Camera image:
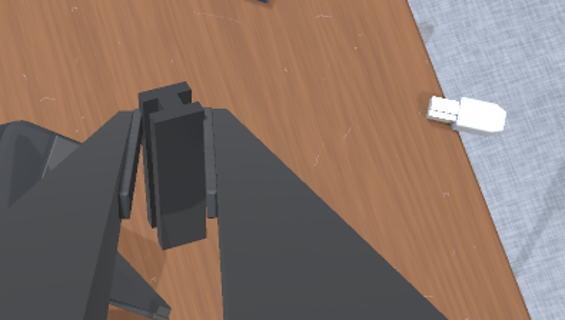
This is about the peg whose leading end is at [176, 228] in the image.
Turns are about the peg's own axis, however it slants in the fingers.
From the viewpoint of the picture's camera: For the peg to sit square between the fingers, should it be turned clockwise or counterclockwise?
Clockwise
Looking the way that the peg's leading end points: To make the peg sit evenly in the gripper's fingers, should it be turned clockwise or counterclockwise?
Clockwise
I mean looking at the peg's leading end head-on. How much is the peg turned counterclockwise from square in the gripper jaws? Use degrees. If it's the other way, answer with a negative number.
-20
